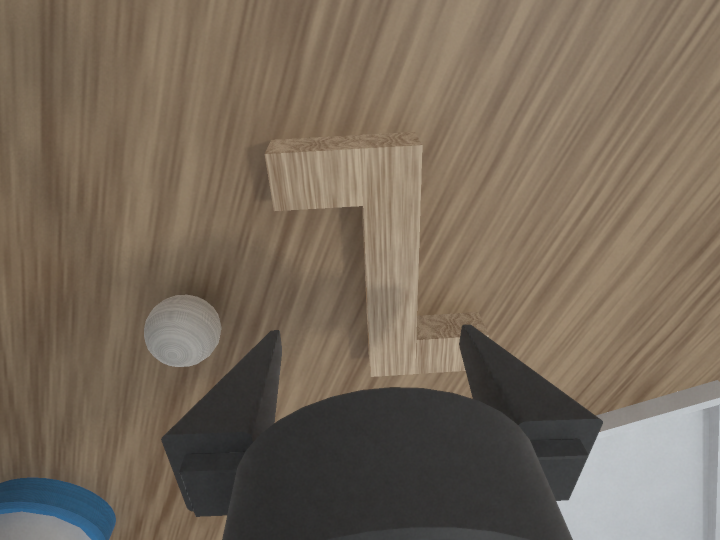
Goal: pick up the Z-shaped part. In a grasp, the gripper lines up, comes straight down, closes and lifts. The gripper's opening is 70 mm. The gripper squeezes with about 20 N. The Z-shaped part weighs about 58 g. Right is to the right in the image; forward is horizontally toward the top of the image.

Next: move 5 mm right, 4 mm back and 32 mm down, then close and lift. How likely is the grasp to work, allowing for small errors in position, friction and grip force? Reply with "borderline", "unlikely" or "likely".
unlikely
